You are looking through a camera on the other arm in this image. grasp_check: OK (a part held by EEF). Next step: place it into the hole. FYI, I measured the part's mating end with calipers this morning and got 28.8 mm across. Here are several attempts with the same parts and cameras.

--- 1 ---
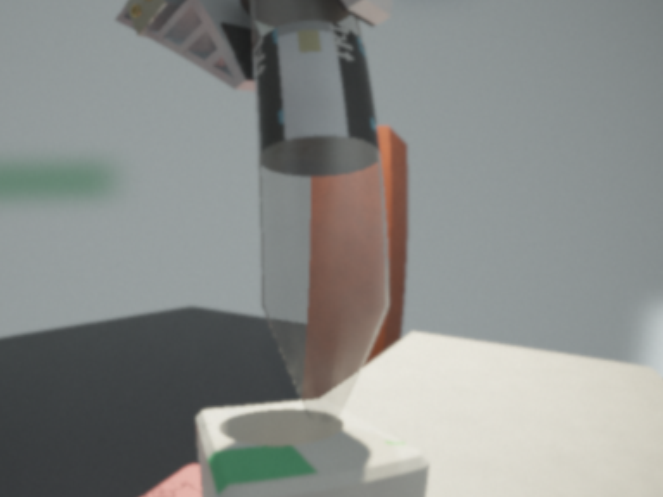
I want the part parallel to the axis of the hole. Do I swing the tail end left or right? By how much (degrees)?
left, 2°

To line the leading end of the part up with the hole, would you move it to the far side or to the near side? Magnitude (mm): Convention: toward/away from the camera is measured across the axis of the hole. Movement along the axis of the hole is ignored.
far side, 1.4 mm

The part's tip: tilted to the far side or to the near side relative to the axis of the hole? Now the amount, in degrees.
far side, 1°

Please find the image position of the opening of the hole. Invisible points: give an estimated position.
[281, 424]

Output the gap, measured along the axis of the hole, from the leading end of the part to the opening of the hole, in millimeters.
2.0 mm

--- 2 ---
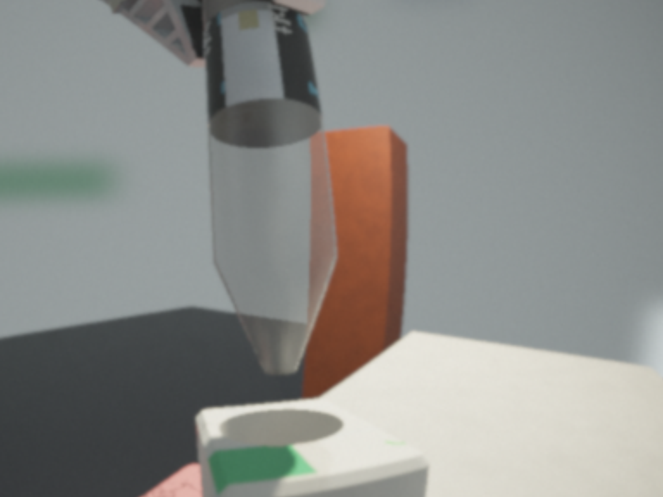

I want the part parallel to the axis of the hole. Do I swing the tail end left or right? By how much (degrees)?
0°

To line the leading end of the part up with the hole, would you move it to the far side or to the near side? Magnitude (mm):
0.0 mm

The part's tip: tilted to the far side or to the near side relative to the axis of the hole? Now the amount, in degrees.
0°

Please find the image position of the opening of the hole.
[281, 424]

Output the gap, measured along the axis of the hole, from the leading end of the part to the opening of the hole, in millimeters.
12.9 mm

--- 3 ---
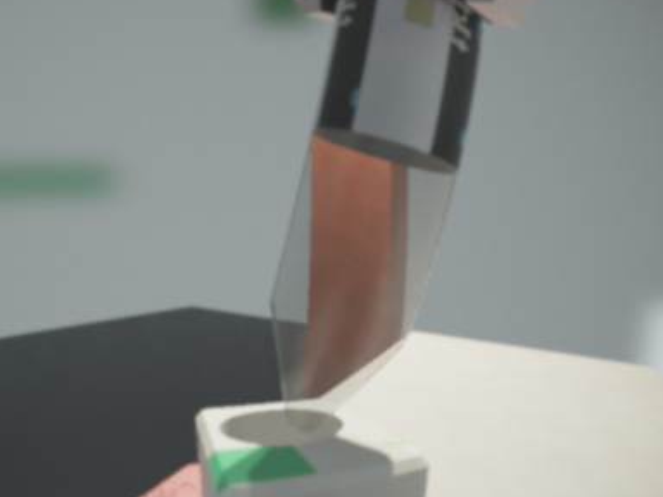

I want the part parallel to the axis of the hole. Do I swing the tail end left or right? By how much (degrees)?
left, 17°

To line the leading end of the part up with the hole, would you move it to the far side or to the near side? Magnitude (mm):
far side, 4.1 mm

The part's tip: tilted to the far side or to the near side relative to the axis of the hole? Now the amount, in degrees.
far side, 18°

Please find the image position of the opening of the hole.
[281, 424]

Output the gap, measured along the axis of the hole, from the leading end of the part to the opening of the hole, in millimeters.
1.7 mm

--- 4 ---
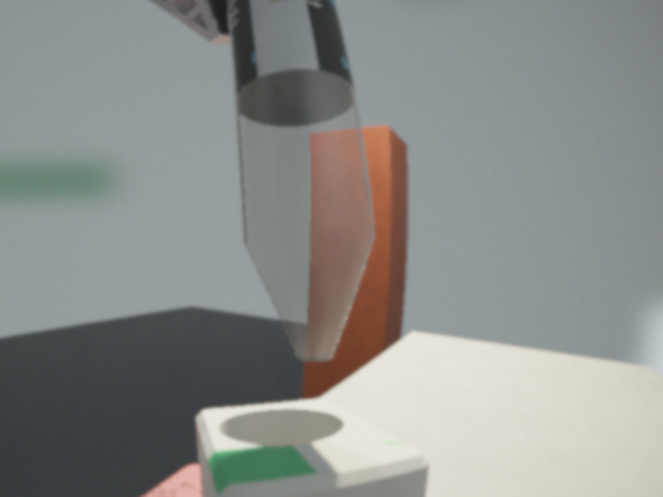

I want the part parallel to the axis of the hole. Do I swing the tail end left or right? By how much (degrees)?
0°

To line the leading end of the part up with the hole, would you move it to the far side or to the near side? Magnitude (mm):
far side, 5.5 mm

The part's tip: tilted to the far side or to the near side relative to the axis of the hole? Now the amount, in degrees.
0°

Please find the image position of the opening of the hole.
[281, 424]

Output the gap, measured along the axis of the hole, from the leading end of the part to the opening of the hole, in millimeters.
16.4 mm

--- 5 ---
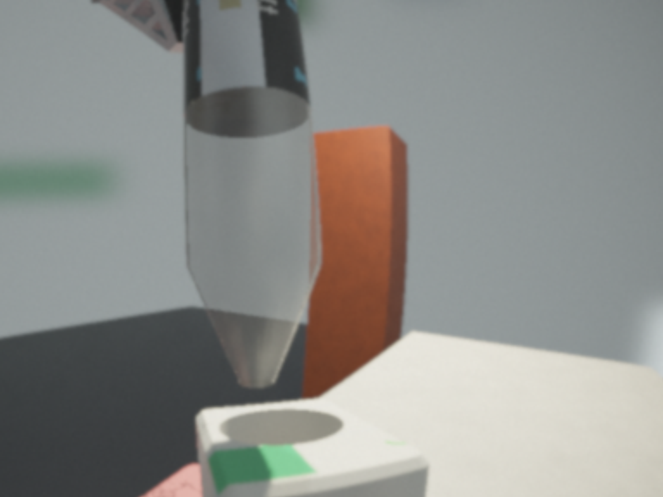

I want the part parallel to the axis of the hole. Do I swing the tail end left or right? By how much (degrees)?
left, 1°

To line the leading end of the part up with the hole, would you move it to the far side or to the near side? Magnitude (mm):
far side, 6.0 mm

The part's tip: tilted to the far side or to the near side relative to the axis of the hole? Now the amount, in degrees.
far side, 3°

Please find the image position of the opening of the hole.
[281, 424]

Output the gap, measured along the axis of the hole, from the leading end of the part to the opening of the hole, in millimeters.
11.5 mm

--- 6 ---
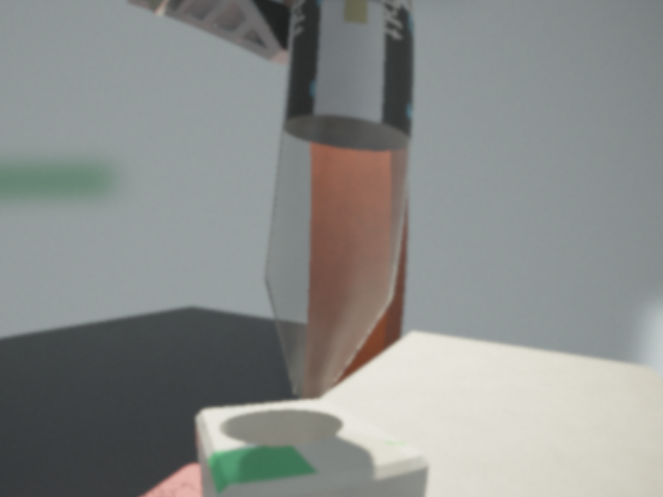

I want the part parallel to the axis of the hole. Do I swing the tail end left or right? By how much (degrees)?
left, 11°

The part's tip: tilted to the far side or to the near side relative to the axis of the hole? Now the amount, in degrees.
far side, 11°

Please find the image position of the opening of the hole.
[281, 424]

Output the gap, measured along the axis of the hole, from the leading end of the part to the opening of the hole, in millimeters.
6.9 mm

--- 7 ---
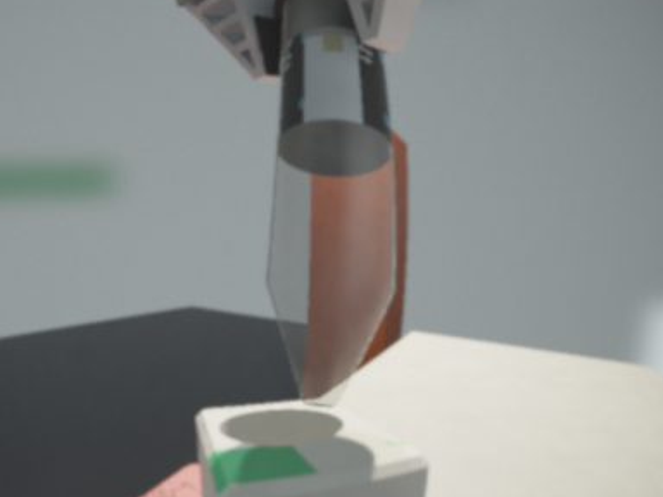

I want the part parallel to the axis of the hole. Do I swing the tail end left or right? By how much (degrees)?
left, 7°

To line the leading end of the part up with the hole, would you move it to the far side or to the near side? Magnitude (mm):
far side, 6.8 mm

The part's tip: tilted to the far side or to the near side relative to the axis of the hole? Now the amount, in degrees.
near side, 8°

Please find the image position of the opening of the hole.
[281, 424]

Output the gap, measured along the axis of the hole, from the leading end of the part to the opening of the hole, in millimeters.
6.2 mm

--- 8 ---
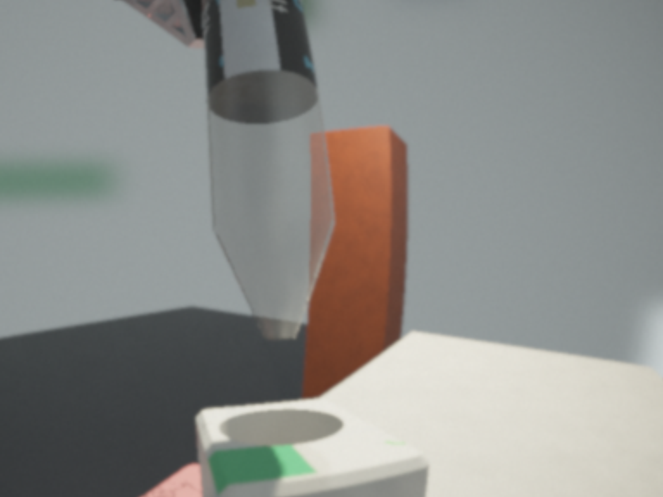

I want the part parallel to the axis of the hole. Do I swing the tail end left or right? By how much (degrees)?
0°

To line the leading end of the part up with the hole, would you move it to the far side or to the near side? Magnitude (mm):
near side, 0.3 mm

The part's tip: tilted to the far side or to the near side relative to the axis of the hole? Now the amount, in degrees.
0°

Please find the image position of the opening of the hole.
[281, 424]

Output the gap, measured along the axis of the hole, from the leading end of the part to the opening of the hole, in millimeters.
20.9 mm
